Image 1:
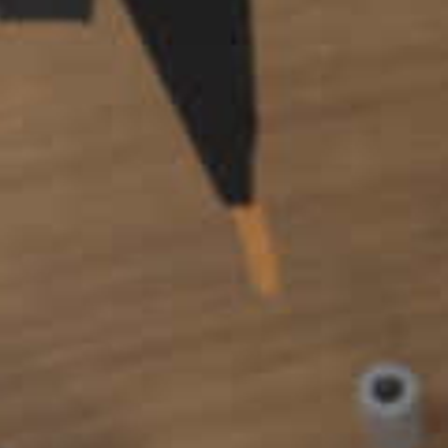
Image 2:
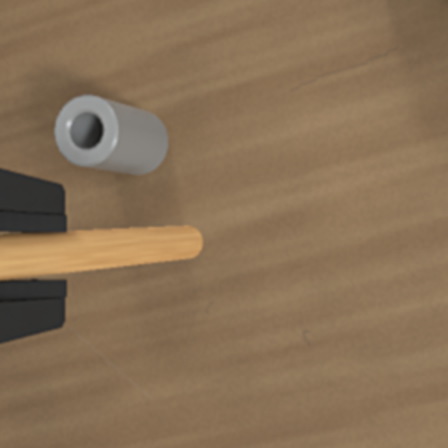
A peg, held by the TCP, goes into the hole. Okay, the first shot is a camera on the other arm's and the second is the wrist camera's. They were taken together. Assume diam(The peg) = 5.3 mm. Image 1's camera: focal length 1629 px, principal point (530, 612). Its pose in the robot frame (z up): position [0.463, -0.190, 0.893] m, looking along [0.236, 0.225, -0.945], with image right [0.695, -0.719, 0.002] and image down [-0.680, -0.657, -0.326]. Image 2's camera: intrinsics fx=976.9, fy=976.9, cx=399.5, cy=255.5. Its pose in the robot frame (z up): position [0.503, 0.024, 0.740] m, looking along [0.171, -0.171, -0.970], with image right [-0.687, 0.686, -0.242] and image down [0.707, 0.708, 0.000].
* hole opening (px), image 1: (388, 388)
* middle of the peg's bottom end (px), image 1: (269, 284)
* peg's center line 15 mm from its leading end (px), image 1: (257, 242)
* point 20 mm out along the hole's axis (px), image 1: (380, 342)
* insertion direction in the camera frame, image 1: [0.00, 0.33, 0.95]
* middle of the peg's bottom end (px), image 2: (188, 242)
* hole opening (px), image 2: (85, 130)
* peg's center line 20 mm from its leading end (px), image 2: (125, 247)
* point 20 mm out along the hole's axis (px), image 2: (14, 114)
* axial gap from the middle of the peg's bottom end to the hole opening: 8.8 mm
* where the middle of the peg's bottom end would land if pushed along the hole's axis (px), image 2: (212, 242)
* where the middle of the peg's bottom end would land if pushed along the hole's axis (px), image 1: (275, 305)
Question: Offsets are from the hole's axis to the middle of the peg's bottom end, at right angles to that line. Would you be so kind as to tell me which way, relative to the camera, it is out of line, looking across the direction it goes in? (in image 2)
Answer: Toward the camera
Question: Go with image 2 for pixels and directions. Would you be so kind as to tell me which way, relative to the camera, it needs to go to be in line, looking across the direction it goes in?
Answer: Away from the camera
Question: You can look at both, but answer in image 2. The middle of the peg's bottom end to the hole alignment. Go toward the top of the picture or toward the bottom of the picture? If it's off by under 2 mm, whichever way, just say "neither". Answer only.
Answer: up
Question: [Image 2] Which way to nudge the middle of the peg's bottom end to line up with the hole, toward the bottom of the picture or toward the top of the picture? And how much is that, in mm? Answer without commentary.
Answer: up, 16.2 mm
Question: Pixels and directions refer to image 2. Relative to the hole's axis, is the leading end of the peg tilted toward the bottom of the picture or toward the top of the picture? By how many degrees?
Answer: up, 3 degrees
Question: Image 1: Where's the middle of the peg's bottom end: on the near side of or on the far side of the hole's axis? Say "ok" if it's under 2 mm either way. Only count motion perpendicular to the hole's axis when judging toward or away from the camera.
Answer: far side
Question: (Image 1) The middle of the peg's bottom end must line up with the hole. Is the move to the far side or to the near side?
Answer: near side
